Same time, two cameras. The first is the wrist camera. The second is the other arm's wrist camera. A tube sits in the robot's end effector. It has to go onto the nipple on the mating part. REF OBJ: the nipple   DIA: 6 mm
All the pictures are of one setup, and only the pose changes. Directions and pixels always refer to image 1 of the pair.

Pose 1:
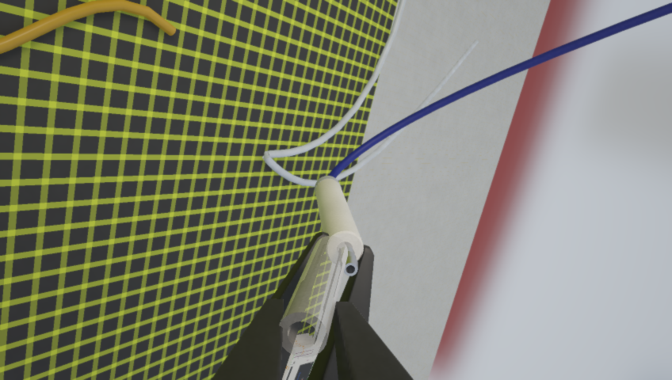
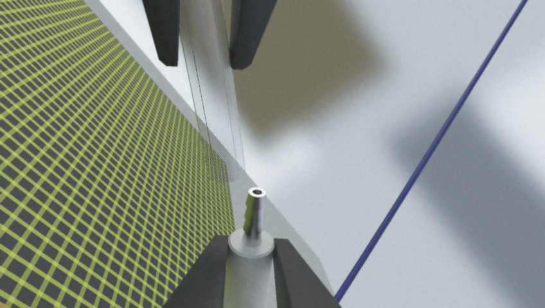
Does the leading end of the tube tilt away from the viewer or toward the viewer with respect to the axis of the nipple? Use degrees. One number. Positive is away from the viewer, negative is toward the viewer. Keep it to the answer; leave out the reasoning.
4

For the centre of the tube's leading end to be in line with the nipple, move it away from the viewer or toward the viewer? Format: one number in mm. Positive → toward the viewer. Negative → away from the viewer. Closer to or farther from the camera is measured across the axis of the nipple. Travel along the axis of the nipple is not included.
-9
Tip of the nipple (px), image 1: [350, 269]

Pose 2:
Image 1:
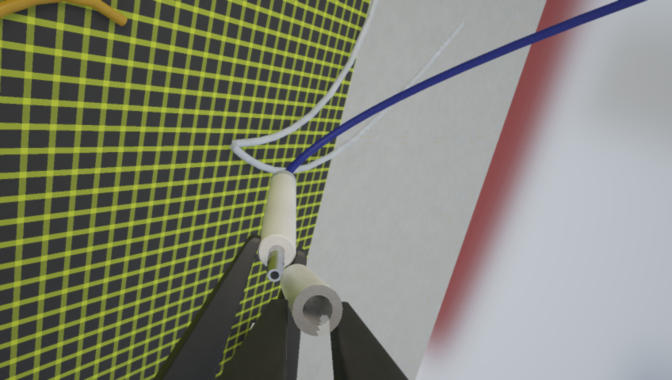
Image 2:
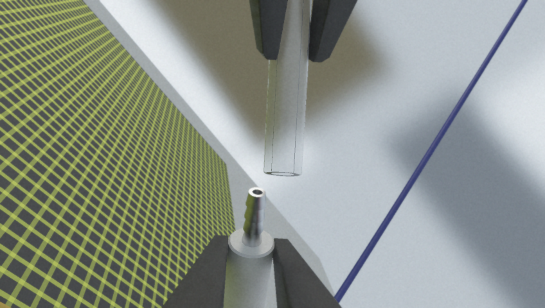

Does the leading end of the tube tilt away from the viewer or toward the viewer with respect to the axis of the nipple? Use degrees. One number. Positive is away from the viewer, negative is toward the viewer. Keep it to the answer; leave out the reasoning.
22

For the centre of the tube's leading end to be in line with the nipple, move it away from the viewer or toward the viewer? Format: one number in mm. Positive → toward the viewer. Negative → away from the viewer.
-1
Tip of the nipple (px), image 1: [274, 275]
